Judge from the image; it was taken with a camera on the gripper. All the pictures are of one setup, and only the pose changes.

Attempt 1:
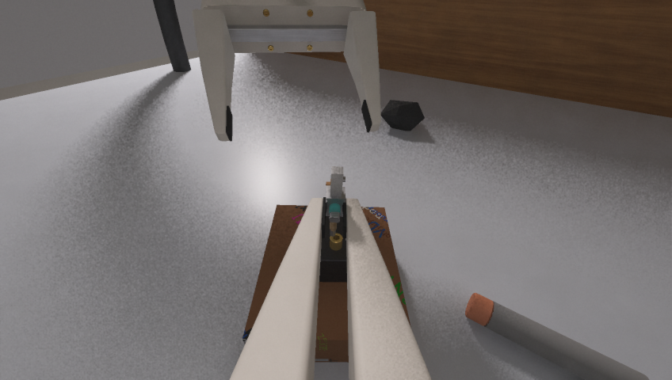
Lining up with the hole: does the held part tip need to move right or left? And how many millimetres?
2.4 mm right

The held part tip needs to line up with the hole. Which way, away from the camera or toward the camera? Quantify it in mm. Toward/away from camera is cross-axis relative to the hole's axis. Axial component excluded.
0.0 mm

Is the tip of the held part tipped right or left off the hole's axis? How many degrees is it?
1.3 deg left

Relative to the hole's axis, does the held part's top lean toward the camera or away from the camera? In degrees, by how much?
0.3 deg toward

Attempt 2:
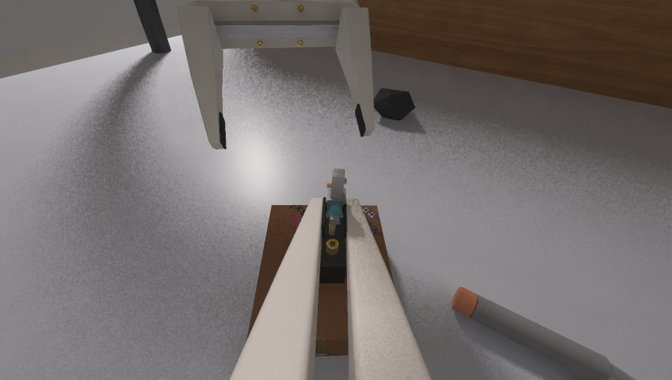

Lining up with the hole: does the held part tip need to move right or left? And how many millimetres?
1.2 mm right

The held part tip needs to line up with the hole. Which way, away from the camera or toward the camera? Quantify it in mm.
0.1 mm away

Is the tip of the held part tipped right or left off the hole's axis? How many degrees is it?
1.9 deg left

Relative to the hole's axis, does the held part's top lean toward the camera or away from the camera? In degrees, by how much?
0.7 deg away

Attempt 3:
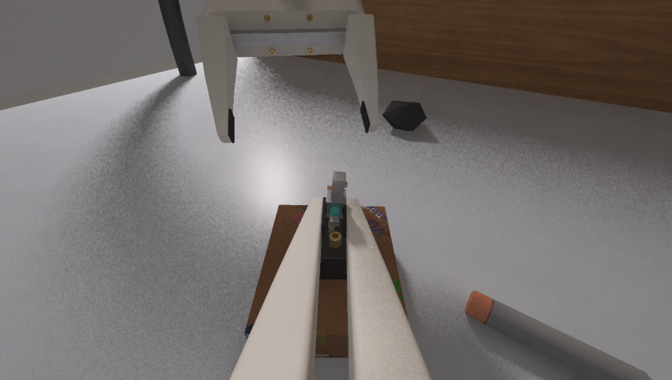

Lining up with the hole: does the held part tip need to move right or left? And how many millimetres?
2.8 mm right

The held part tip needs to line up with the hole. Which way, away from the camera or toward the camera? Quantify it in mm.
0.5 mm away

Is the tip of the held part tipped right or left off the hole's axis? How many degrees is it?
5.1 deg left

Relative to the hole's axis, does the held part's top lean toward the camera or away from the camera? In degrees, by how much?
8.4 deg toward

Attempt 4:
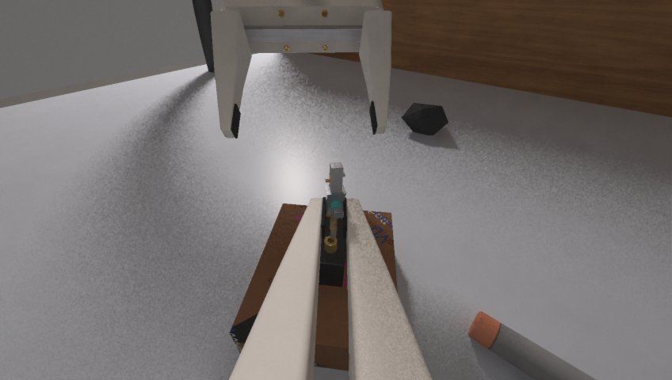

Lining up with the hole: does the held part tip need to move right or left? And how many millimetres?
1.3 mm left

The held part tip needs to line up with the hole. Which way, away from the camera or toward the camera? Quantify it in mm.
0.4 mm toward

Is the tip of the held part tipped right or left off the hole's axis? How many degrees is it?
1.5 deg left

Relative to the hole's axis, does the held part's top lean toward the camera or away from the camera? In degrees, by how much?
7.4 deg away

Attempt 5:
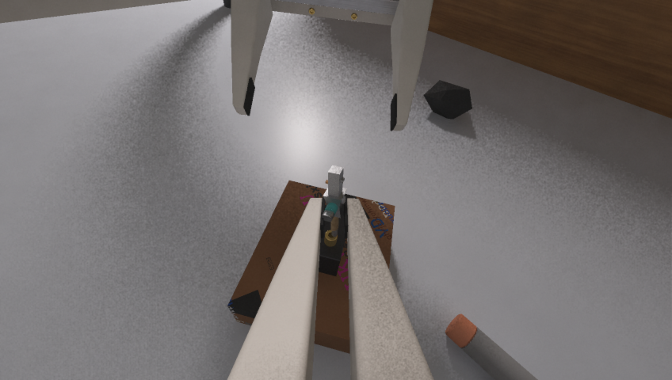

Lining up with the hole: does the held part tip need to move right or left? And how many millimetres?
1.8 mm left

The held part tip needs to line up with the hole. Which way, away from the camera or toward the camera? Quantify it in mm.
0.8 mm away

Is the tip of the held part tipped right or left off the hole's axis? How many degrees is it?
6.6 deg right

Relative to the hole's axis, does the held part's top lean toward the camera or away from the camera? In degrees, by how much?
9.3 deg away

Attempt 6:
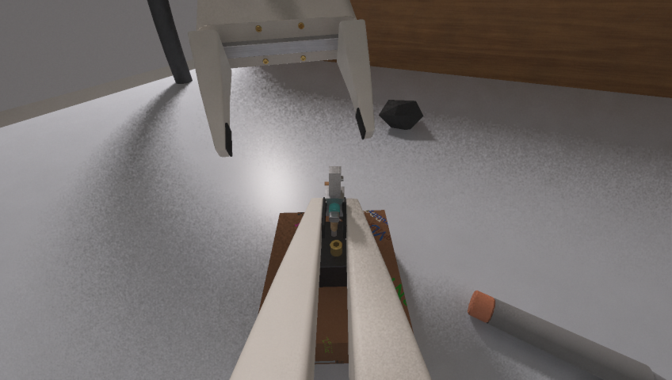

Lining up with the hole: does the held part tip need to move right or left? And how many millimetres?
1.2 mm right

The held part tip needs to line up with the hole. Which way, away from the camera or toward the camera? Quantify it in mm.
1.5 mm away

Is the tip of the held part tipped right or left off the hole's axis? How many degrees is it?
2.3 deg left

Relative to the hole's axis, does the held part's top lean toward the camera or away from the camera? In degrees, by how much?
0.6 deg away

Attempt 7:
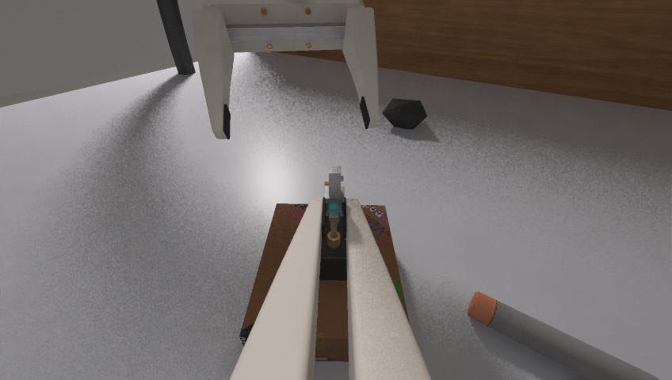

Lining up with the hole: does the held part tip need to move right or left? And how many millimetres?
0.0 mm

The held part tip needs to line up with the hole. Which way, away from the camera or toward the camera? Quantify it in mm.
0.0 mm

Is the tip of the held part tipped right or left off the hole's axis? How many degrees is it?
0.0 deg

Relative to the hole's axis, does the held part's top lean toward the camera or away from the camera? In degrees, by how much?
0.0 deg

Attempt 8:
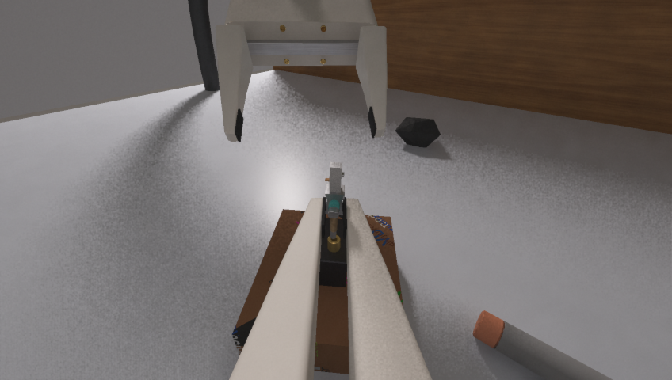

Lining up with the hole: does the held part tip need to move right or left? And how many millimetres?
0.5 mm right

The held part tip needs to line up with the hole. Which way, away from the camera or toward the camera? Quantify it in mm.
1.1 mm away

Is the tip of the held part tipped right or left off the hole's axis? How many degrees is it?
0.7 deg left

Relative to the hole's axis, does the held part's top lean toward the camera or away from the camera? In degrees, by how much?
3.3 deg away
